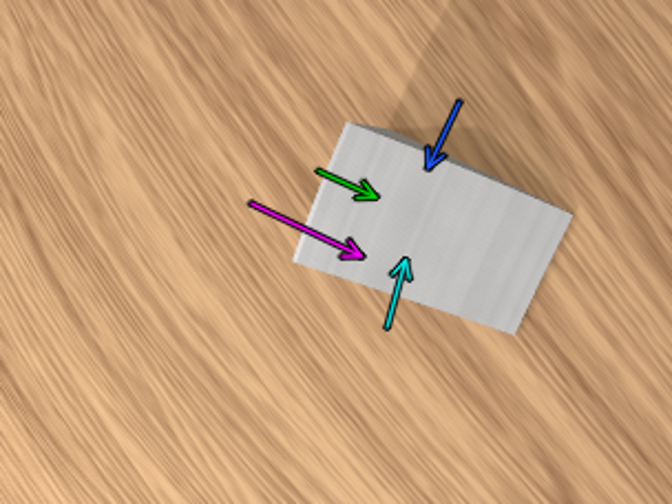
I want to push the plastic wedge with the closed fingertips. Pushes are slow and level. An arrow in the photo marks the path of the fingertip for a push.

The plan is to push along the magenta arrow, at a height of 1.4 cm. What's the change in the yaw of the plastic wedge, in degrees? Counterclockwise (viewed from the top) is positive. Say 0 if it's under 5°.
29
